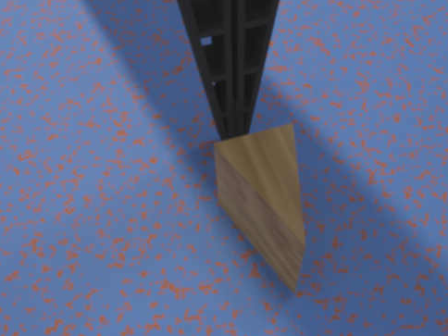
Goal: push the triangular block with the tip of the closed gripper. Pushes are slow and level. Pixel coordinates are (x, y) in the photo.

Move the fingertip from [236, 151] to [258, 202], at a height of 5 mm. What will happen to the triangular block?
It slides along with almost no turn.
